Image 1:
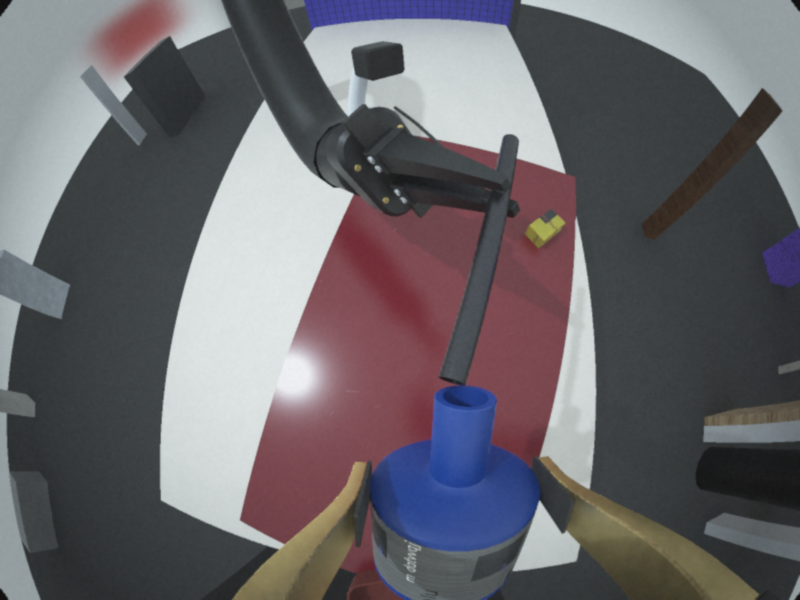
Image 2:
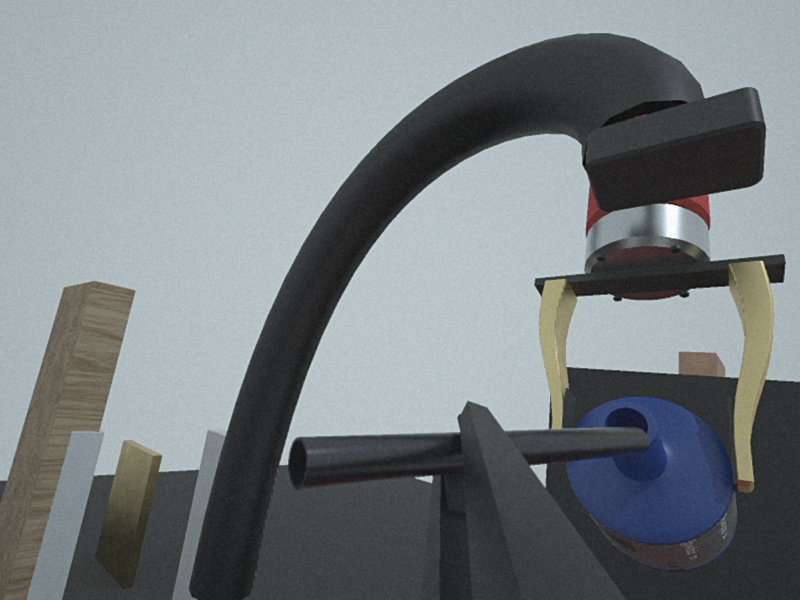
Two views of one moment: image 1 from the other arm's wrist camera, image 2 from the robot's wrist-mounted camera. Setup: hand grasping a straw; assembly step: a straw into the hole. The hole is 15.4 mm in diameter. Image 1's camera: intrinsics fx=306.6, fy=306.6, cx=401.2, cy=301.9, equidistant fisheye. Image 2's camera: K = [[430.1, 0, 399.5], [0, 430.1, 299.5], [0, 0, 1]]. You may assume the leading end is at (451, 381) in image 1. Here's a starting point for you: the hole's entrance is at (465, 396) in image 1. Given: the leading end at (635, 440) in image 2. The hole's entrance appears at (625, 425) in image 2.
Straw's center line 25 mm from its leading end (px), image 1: (470, 316)
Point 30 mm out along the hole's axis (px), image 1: (471, 307)
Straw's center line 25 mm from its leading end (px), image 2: (598, 442)
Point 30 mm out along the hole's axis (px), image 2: (610, 387)
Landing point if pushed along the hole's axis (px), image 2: (636, 443)
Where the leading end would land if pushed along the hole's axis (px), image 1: (451, 388)
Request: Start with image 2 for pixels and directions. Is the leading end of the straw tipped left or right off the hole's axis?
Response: Right
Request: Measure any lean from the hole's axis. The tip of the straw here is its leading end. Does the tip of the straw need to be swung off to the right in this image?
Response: No.
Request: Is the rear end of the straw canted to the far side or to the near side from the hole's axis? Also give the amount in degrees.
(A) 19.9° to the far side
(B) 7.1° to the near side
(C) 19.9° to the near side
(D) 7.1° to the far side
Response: C
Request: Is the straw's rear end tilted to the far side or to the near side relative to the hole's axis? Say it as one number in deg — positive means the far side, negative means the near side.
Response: -19.9
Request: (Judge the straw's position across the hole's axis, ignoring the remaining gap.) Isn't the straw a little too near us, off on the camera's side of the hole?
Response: Yes
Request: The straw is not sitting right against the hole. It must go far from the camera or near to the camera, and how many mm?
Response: Far from the camera, by 8.0 mm.
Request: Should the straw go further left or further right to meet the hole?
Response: left
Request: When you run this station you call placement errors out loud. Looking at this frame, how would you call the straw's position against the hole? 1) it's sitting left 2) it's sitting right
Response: 2
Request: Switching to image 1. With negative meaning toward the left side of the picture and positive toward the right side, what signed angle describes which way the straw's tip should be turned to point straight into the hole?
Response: +12.5°
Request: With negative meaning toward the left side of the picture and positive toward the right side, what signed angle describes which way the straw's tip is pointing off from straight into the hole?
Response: -12.5°
